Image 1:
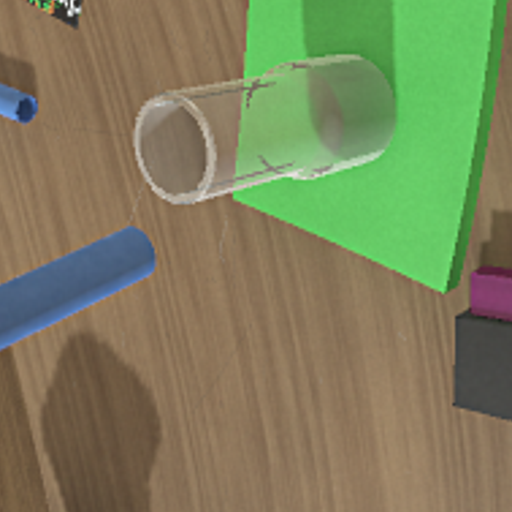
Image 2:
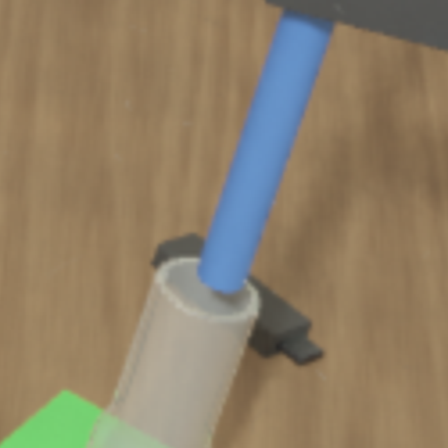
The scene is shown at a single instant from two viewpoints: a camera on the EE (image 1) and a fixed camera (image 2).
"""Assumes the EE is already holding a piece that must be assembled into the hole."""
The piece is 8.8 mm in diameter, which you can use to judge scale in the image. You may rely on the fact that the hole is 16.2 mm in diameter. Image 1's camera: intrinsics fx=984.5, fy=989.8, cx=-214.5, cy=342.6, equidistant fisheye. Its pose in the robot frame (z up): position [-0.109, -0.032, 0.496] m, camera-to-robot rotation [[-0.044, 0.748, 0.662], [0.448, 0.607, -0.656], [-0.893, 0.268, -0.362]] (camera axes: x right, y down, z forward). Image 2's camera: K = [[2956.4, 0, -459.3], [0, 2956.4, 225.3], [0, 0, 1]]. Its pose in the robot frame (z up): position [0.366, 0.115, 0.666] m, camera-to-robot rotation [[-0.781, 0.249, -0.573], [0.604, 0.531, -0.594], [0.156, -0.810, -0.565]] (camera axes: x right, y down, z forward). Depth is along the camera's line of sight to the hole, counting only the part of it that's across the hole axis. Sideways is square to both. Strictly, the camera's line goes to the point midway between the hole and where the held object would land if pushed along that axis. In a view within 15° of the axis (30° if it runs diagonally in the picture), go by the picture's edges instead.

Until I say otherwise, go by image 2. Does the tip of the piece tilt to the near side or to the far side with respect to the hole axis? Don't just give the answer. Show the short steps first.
If it were straight, the piece would be seen about 58° from end-on
It's seen about 51° from end-on
Its back end leans 58 - 51 = 7° to the near side, so its tip points to the far side
Answer: far side
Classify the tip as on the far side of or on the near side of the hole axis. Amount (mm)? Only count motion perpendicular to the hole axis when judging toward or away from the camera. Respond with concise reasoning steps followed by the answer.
Image 2: tip at [221, 274], hole at [208, 288]
Image 1: tip at [136, 251], hole at [172, 148]
Let g be the gap along the axis, d the offset away from image 2's camera, and s the offset to the right in image 2
s ≈ 1.4 mm
In image 2 it looks 3.0 mm out along the axis: 0.85 g + 0.53 d = 3.0
In image 1 it looks 15.0 mm across the axis (down is positive): -0.99 d + 0.15 s = 15.0
Solving: g = 12.8 mm, d = -14.9 mm
Answer: 14.9 mm to the near side
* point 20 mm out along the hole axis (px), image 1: [87, 168]
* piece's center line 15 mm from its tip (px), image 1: [70, 283]
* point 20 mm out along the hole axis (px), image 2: [240, 198]
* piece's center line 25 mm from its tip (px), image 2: [258, 165]
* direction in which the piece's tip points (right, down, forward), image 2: [-0.10, 0.75, 0.65]
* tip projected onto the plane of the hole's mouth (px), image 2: [200, 333]
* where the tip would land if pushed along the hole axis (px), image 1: [188, 235]
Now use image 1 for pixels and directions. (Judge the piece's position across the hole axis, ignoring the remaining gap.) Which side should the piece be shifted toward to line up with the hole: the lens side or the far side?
the lens side
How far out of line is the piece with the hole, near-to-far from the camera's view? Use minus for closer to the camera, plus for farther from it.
+1.8 mm
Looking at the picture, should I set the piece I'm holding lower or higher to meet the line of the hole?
higher
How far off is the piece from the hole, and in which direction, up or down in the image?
14.9 mm down
